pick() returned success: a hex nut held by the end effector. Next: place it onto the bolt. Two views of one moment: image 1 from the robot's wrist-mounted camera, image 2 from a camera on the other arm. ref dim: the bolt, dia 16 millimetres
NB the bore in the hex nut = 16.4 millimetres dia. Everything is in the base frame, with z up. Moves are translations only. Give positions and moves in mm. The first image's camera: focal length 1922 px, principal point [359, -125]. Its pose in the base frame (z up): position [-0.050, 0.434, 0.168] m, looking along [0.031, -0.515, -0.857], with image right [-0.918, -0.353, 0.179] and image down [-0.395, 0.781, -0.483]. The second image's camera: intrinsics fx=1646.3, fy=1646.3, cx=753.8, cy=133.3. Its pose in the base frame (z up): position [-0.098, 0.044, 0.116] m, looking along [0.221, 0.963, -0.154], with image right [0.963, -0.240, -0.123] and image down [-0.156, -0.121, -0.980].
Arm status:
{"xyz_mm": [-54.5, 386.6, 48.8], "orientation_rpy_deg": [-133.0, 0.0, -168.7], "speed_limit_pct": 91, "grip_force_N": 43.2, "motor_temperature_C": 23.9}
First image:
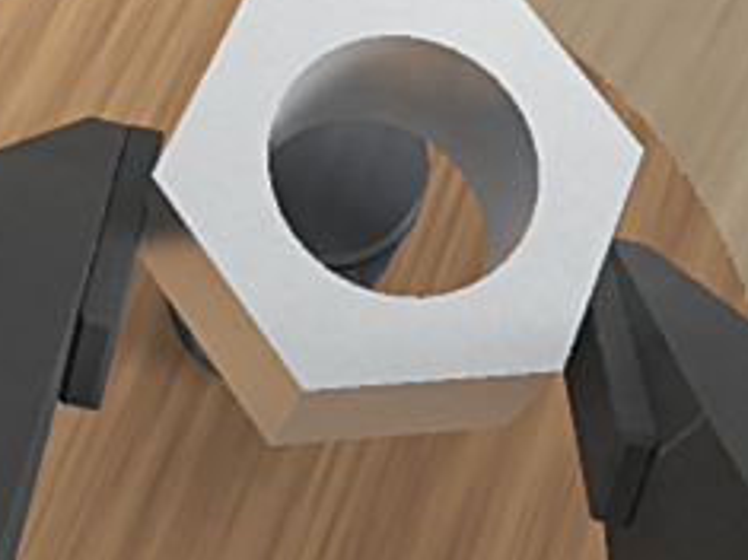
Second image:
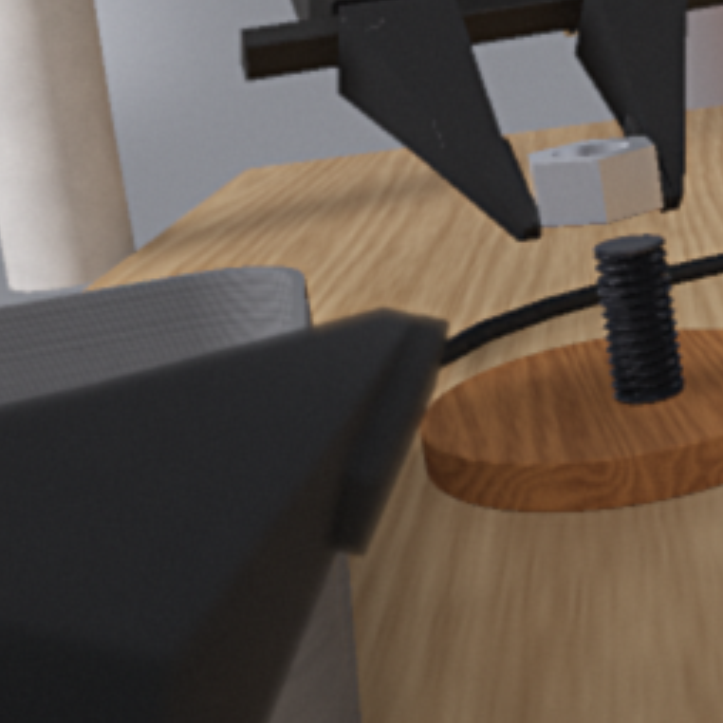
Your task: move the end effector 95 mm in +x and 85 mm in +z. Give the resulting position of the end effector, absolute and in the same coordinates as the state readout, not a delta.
[40.5, 386.6, 133.8]
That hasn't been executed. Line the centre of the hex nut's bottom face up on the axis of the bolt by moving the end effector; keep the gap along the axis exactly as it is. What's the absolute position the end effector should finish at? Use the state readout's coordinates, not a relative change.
[-50.1, 379.9, 48.8]
